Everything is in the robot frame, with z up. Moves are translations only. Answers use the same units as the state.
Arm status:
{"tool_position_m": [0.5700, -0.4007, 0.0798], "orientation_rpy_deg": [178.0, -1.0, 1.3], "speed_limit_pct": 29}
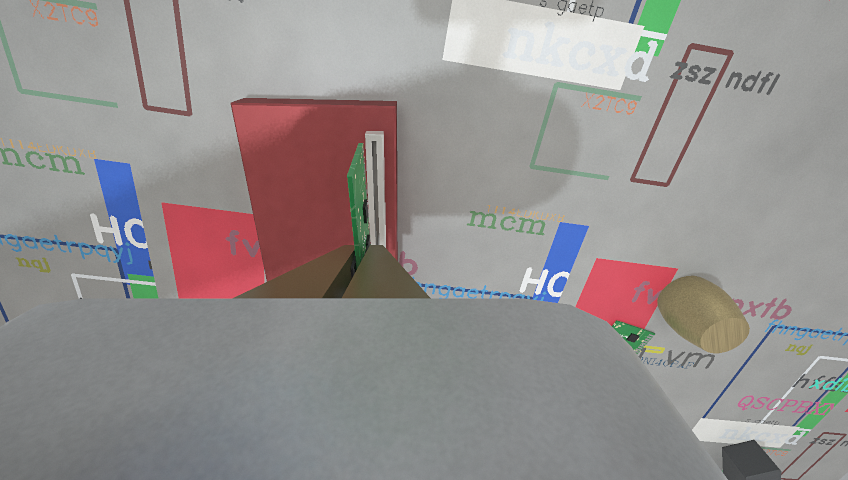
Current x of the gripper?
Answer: 0.5700

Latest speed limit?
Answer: 29%
